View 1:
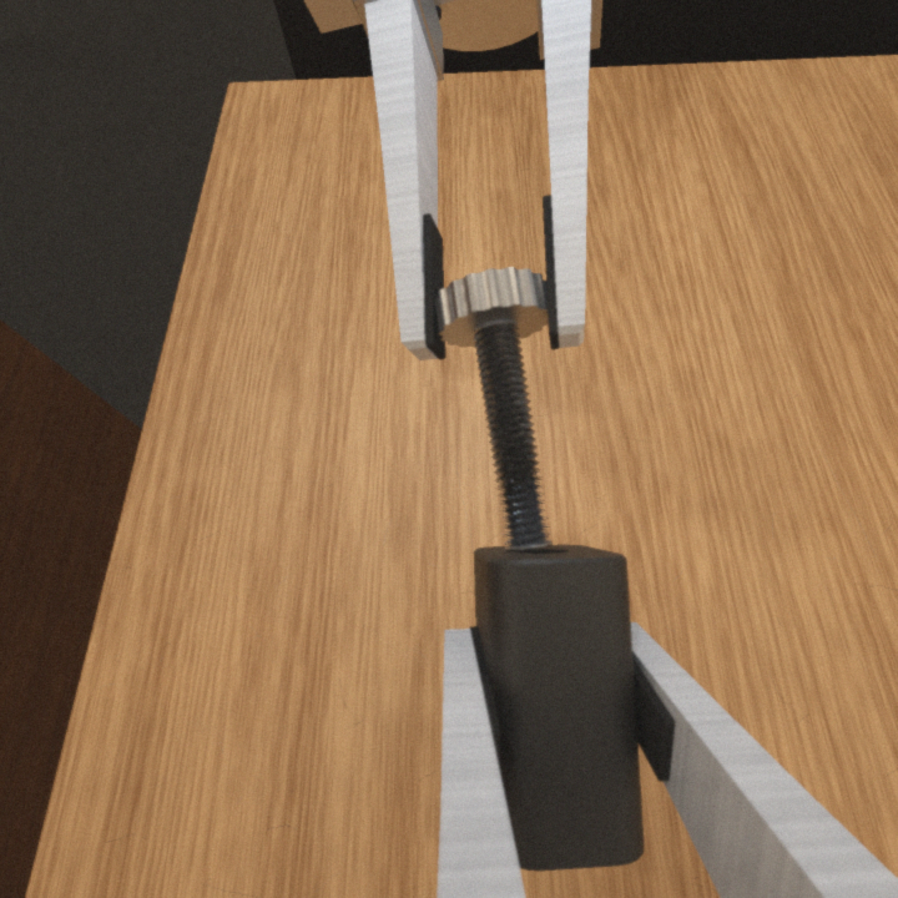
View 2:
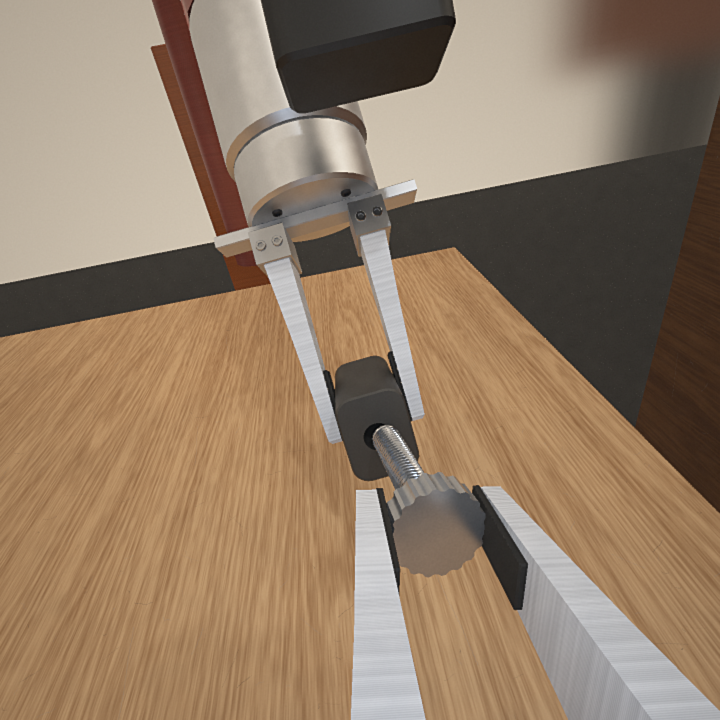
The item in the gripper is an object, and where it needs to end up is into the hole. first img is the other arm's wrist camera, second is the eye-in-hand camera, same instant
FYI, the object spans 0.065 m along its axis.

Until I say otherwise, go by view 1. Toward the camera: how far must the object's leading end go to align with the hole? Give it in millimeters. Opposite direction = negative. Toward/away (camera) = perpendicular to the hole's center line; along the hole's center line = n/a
0.3
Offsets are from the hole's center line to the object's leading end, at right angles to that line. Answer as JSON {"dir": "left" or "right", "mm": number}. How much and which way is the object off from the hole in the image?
{"dir": "left", "mm": 3.1}
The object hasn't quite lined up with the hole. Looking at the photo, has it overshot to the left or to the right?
It has overshot to the left.
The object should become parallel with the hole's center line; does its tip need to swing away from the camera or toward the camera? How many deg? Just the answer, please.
0°
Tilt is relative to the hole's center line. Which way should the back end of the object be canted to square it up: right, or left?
It should be canted right.
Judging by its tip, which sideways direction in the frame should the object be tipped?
Left
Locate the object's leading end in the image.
[529, 548]
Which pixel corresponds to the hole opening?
[542, 551]
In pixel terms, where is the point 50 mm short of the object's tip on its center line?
[498, 349]
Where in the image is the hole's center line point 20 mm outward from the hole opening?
[538, 467]
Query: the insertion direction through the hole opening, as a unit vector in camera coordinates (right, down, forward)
[0.02, 0.99, -0.11]
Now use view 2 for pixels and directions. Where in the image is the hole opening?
[378, 436]
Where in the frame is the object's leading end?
[385, 437]
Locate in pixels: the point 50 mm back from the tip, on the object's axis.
[422, 504]
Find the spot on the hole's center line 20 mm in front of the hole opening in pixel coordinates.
[383, 458]
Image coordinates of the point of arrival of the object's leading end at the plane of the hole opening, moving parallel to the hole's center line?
[385, 436]
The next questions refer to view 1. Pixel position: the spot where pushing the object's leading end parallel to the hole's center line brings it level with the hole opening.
[529, 551]
